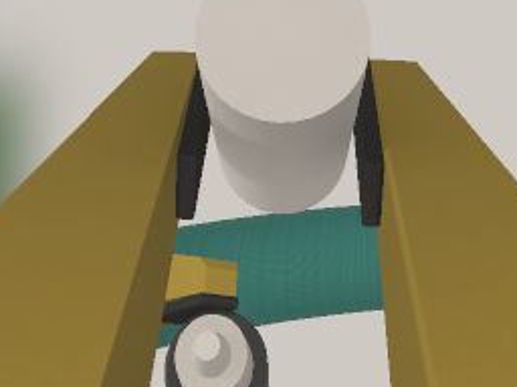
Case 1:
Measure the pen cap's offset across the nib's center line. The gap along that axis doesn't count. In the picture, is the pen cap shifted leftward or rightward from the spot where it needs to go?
It's shifted rightward.
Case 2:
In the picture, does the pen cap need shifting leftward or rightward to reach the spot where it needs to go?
It needs shifting leftward.
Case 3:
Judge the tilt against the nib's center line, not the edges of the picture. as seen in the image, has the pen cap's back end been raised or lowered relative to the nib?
it's been lowered.
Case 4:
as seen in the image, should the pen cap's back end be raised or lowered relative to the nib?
it should be raised.
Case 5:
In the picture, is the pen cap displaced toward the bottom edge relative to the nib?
No
